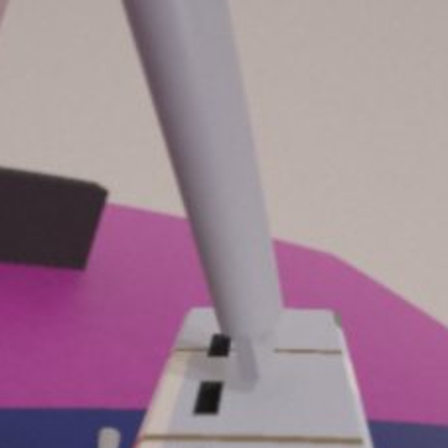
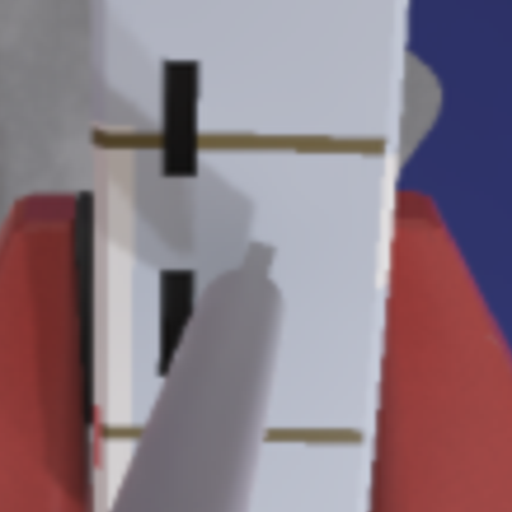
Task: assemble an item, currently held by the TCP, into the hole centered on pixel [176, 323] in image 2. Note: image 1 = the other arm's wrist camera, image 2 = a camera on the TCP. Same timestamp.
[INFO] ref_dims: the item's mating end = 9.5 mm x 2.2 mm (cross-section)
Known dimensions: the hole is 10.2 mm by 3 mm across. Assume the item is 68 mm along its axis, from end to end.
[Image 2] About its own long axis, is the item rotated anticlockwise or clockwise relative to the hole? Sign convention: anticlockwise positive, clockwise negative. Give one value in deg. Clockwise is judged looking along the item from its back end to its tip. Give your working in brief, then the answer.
Across its tip, its midline runs from (237, 283) to (261, 291)
Matched to the hole, that would run from (236, 286) to (261, 288)
So it's rolled about 13° clockwise
=> -13

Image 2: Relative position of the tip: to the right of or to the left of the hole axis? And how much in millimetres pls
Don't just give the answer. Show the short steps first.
Tip at (249, 287), hole at (176, 323)
Gap along the axis ≈ 2.9 mm
Pushed straight in, it lands at (247, 275)
Its miss has a component of 75.9 px to the right
Scale that way ≈ 11.77 px/mm
Offset = 75.9 / 11.77 = 6.4 mm
=> 6.4 mm right

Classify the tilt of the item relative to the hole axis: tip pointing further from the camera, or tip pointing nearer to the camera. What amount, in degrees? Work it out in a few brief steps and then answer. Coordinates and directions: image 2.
Tip at (249, 287)
30 mm back along its center line: (187, 493)
If it were straight, that would be at (275, 453)
The difference has a component of 37.8 px further from the camera
At about 12.69 px/mm, that's 37.8 / 12.69 = 3.0 mm
Its back end leans asin(3.0 / 30) = 6° that way, so its tip points nearer to the camera
=> 6° nearer

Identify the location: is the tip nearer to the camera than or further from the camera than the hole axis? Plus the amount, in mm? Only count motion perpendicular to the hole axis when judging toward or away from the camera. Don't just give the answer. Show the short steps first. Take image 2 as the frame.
Image 2: tip at (249, 287), hole at (176, 323)
Image 1: tip at (260, 360), hole at (208, 397)
Let g be the gap along the axis, d the offset away from image 2's camera, and s the offset to the right in image 2
s ≈ 6.4 mm
In image 2 it looks -2.8 mm out along the axis: 0.4 g + 0.92 d - 0.05 s = -2.8
In image 1 it looks 4.3 mm out along the axis: 0.92 g - 0.39 d + 0.01 s = 4.3
Solving: g = 2.9 mm, d = -4.0 mm
=> 4.0 mm nearer
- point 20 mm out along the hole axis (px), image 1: (205, 227)
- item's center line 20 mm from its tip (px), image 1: (225, 203)
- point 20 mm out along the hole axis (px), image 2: (181, 427)
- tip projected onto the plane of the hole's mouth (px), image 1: (260, 382)

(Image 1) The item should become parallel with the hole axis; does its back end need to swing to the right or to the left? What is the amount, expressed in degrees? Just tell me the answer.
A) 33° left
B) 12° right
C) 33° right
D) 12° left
B

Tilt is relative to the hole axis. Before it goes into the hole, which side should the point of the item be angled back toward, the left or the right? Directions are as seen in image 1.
It should be angled back toward the left.

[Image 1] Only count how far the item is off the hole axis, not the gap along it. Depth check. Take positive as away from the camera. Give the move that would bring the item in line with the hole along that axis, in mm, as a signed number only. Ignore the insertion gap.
-4.4
